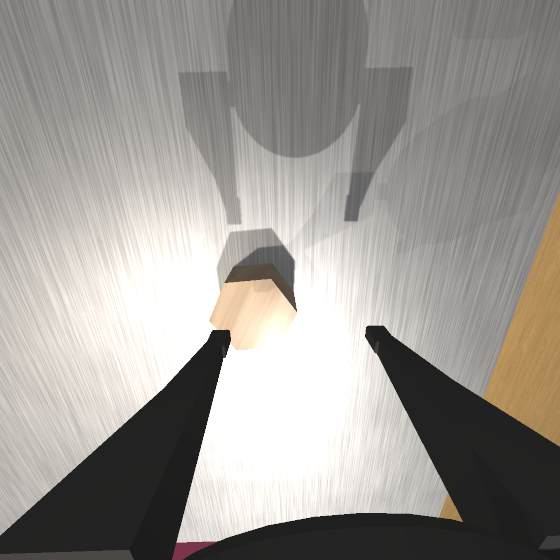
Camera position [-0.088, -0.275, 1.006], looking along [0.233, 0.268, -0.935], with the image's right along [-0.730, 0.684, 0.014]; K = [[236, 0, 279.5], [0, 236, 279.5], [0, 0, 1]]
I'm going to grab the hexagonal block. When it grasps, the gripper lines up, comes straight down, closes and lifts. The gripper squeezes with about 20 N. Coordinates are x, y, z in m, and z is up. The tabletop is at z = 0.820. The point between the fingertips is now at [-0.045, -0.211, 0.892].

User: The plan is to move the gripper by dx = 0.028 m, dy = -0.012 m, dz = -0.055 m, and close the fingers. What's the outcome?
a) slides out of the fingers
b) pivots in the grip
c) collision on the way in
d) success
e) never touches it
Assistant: d

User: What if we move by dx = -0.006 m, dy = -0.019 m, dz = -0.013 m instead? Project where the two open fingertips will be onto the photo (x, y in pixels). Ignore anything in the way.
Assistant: [216, 296] and [345, 293]

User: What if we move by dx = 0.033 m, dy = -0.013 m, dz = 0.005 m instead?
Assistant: [171, 360] and [306, 356]

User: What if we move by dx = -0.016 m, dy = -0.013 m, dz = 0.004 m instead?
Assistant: [231, 306] and [378, 301]

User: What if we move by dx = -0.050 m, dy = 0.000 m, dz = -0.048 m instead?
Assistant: [291, 254] and [398, 251]
